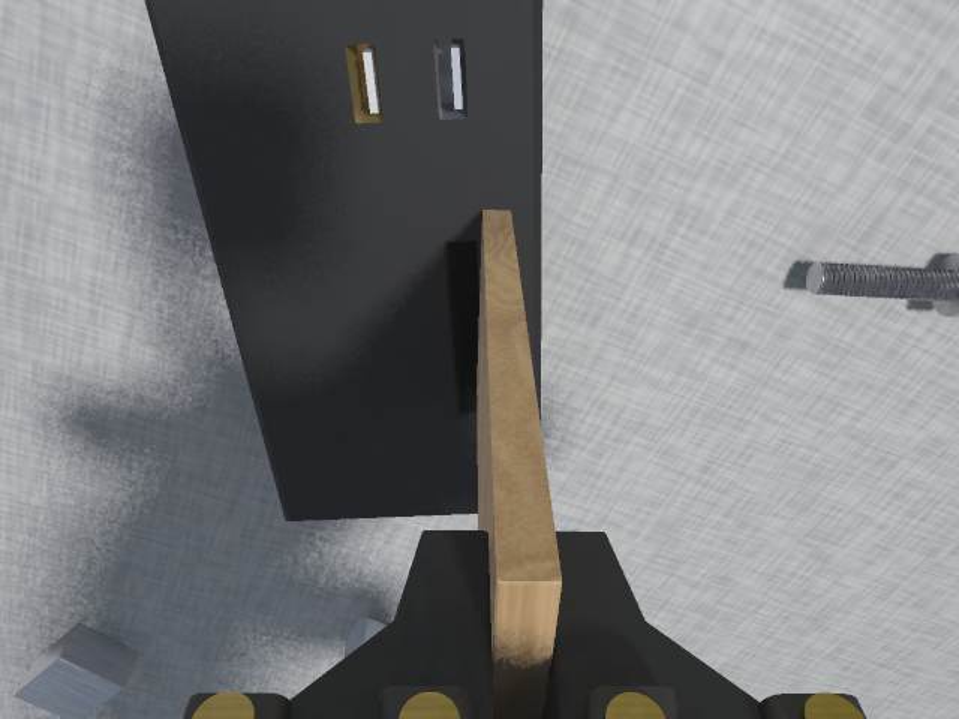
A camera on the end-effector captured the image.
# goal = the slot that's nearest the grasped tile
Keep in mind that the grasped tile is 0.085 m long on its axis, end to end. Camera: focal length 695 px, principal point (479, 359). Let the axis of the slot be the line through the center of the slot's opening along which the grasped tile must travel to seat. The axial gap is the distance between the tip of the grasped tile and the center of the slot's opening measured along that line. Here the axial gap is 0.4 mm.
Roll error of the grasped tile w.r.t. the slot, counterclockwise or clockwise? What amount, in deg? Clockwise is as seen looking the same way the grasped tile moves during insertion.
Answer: clockwise, 4°

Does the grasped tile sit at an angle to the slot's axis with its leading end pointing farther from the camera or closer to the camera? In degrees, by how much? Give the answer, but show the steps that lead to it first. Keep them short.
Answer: Leading end at (492, 306)
50 mm back along its center line: (501, 476)
If it were straight, that would be at (502, 479)
The difference has a component of 2.8 px closer to the camera
At about 5.5 px/mm, that's 2.8 / 5.5 = 0.5 mm
Its tail end leans asin(0.5 / 50) = 1° that way, so its leading end points farther from the camera
Final answer: farther, 1°

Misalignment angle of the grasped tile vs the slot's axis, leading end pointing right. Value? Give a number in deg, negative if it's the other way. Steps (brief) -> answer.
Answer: Leading end at (492, 306)
50 mm back along its center line: (501, 476)
If it were straight, that would be at (502, 479)
The difference has a component of 0.9 px left
At about 7.32 px/mm, that's 0.9 / 7.32 = 0.1 mm
Its tail end leans asin(0.1 / 50) = 0° that way
Final answer: 0

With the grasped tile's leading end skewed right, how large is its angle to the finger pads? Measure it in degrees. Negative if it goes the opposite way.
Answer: 0

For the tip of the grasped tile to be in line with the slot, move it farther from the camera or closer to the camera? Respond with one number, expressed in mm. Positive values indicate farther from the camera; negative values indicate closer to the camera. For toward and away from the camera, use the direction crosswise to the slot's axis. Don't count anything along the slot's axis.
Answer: 6.7

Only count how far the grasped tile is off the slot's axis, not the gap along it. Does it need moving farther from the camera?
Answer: Yes.

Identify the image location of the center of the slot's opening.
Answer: (467, 335)

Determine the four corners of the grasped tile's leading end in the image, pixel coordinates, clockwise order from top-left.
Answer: (482, 209), (510, 210), (501, 389), (476, 389)

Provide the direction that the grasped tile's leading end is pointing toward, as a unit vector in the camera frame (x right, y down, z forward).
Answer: [-0.01, -0.53, 0.85]

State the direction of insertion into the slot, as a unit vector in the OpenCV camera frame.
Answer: [-0.01, -0.54, 0.84]

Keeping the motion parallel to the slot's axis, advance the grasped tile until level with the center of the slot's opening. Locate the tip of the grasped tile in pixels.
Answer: (492, 305)
